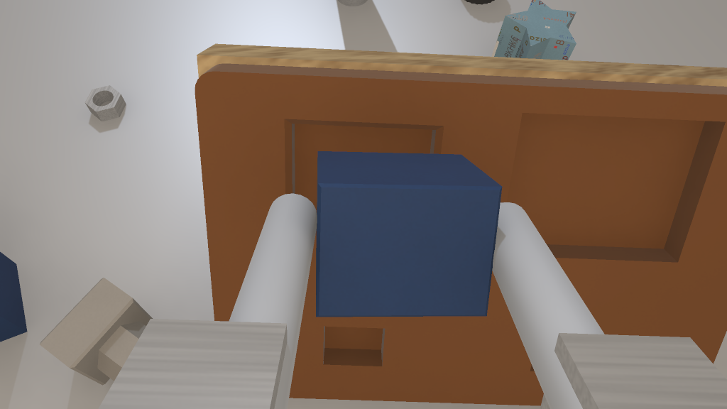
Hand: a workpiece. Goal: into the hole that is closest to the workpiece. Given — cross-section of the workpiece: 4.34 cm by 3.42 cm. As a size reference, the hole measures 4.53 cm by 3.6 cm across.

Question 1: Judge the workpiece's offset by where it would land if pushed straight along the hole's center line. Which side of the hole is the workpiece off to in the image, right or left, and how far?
Right, 8 mm
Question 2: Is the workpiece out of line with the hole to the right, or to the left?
right
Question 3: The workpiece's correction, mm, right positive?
-8 mm
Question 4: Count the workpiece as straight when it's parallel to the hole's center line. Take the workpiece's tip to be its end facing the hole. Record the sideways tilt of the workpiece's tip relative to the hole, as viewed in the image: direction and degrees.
Left, 5°
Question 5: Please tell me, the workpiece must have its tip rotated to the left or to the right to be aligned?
To the right.
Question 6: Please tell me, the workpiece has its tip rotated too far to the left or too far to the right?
Too far to the left.
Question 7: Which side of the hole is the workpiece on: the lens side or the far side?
the far side
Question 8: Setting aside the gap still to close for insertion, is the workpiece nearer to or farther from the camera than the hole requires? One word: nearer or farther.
farther
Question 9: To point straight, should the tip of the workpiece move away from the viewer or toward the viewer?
toward
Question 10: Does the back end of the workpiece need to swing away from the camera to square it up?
Yes
